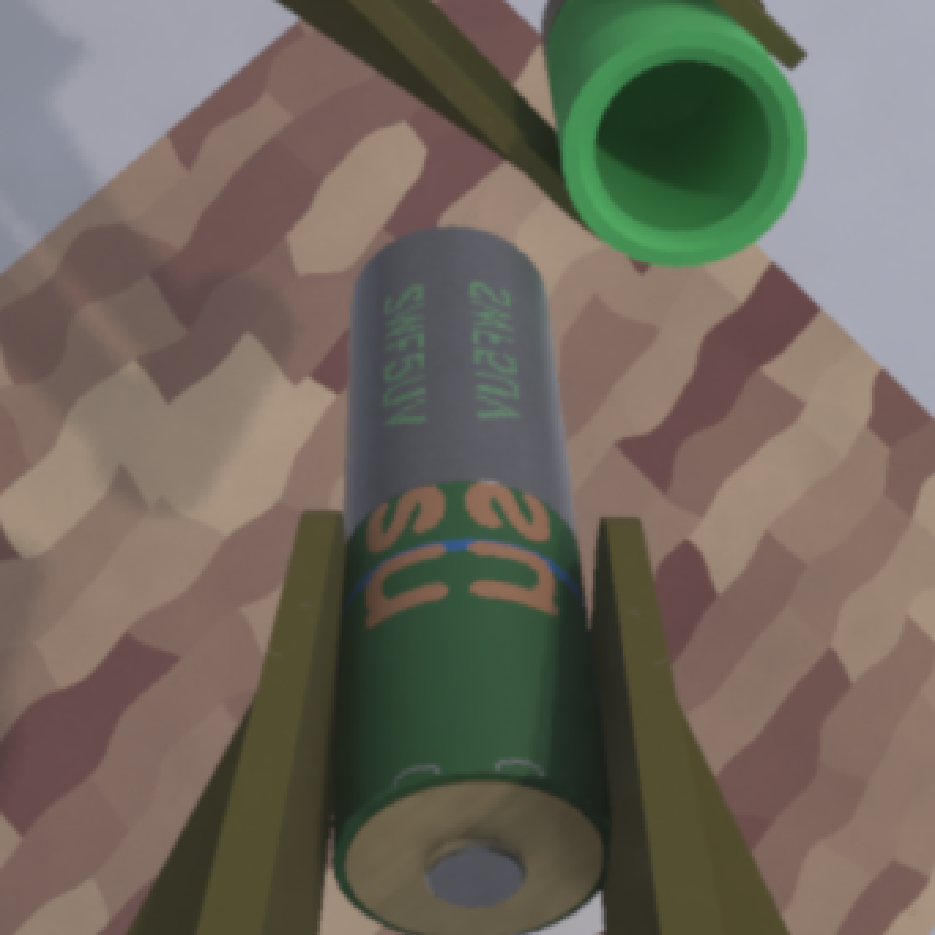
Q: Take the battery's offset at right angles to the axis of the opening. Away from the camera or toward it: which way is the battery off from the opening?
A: away
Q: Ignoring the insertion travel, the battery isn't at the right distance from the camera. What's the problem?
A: It's too far from the camera.
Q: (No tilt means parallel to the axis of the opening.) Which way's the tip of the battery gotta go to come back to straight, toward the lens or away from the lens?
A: Away
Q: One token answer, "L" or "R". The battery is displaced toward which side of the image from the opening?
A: L
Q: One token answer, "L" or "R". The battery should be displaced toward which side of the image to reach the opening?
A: R
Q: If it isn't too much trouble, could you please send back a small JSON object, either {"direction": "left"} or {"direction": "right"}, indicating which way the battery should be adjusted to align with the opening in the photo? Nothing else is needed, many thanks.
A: {"direction": "right"}
